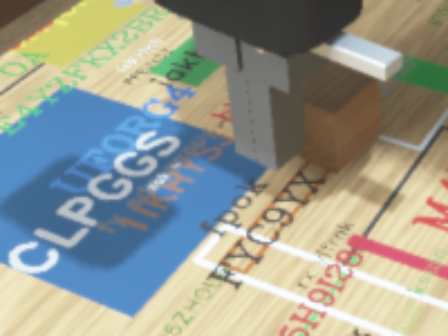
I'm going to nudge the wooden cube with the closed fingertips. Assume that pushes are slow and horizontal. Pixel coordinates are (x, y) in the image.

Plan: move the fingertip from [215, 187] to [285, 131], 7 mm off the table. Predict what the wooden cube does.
It slides, and turns clockwise by about 10° (seen from above).
